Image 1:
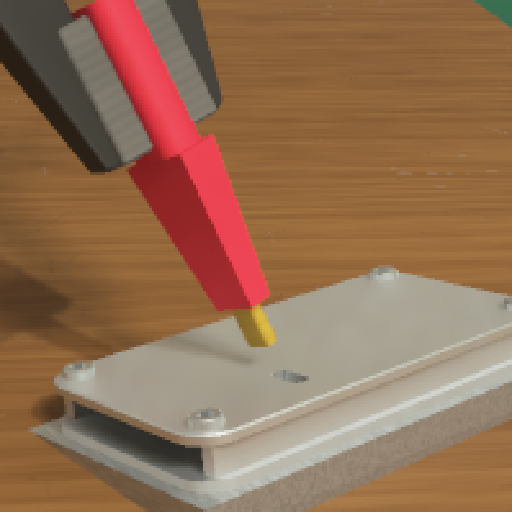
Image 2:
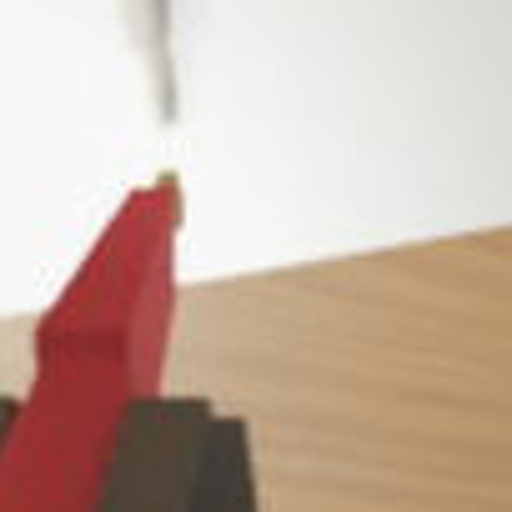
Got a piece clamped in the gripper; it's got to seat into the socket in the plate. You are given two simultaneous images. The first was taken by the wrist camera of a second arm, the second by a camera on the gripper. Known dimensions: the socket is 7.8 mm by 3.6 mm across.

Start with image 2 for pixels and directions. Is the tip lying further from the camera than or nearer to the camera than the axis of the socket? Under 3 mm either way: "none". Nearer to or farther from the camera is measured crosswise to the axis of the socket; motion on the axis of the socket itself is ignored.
Nearer
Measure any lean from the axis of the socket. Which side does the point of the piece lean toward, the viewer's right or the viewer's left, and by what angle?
The viewer's right, 14°
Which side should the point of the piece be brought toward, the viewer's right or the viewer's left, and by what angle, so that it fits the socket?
The viewer's left, 14°
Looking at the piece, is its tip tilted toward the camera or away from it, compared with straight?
away
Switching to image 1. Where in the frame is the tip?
(263, 343)
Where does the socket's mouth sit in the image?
(290, 376)
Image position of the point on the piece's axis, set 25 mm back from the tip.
(200, 217)
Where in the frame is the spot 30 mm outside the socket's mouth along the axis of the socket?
(276, 208)
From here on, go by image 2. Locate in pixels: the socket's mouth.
(169, 208)
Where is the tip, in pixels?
(169, 194)
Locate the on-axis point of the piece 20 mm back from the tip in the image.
(130, 304)
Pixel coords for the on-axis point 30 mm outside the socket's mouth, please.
(202, 433)
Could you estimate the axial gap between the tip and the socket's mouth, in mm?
4.9
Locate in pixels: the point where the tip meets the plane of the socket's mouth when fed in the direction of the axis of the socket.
(164, 164)
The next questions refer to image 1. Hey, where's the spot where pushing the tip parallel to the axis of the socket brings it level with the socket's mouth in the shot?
(265, 369)
